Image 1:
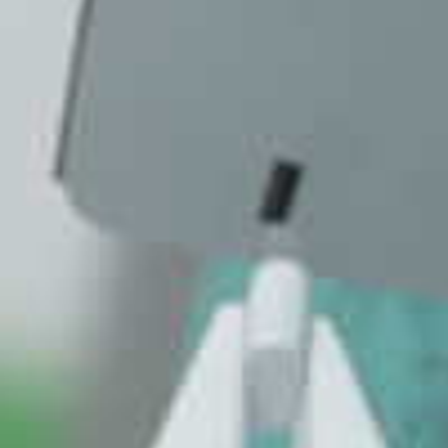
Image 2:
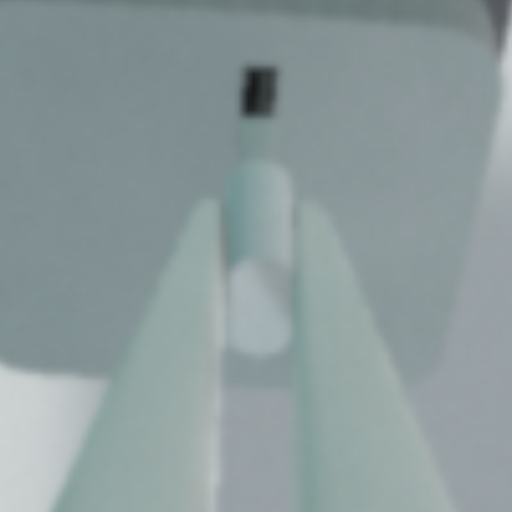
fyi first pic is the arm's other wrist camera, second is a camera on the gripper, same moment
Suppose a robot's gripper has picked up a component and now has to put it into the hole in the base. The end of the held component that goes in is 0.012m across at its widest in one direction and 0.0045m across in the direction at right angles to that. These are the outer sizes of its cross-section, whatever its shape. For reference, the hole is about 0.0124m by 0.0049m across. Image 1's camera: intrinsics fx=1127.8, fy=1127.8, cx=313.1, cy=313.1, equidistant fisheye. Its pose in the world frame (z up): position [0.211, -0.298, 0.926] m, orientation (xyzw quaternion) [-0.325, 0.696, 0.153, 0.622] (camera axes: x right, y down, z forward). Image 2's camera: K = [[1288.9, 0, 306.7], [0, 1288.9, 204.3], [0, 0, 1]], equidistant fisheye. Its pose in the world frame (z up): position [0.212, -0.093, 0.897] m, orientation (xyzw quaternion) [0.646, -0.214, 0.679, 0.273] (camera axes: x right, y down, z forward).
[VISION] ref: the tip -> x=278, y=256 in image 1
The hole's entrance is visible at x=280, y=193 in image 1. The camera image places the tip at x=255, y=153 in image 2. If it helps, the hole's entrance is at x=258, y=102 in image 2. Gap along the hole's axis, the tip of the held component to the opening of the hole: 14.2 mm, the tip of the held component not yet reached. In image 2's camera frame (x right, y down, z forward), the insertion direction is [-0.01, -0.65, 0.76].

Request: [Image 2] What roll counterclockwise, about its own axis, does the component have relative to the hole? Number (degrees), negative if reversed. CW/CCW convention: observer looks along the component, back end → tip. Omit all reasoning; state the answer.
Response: +3.2
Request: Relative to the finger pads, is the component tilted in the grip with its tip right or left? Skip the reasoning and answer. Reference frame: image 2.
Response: left
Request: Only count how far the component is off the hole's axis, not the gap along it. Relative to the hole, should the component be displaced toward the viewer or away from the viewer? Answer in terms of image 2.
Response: Away from the viewer
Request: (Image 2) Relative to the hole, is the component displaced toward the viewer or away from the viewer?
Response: Toward the viewer
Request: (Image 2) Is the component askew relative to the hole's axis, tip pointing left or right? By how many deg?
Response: left, 2.1°
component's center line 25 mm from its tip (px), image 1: x=270, y=368
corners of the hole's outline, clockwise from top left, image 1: x=275, y=158, x=305, y=165, x=286, y=227, x=256, y=221
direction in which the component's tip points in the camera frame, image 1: [0.02, -0.64, 0.77]
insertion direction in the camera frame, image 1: [-0.02, -0.64, 0.77]
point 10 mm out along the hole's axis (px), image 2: x=256, y=145
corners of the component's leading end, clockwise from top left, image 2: x=238, y=117, x=273, y=116, x=271, y=188, x=238, y=188
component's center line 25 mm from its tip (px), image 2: x=259, y=284
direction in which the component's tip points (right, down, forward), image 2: [-0.05, -0.65, 0.76]
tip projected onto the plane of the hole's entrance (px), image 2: x=257, y=91
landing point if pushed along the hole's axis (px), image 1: x=279, y=203
